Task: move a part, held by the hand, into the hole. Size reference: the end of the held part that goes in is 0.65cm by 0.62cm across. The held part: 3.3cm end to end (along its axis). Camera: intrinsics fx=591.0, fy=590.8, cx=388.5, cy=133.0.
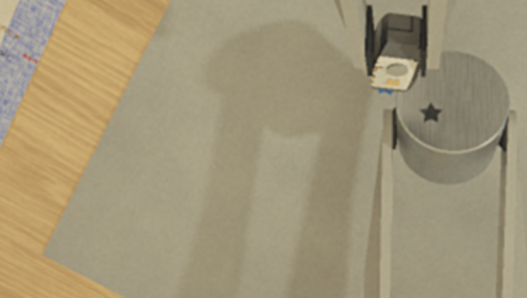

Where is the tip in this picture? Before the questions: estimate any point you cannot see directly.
(385, 86)
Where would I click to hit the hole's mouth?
(430, 113)
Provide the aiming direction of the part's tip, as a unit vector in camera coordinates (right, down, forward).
[-0.16, 0.39, 0.91]
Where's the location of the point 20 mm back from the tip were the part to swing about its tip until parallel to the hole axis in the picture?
(382, 53)
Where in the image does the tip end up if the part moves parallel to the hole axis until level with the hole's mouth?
(386, 107)
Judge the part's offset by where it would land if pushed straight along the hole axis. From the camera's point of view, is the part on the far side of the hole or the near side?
The far side
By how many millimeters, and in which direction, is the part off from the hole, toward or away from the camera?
2 mm away from the camera
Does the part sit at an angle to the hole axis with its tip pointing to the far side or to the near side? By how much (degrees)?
0 degrees
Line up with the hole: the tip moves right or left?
right
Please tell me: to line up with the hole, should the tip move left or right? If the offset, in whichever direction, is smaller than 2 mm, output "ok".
right
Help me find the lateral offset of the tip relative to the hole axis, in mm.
15
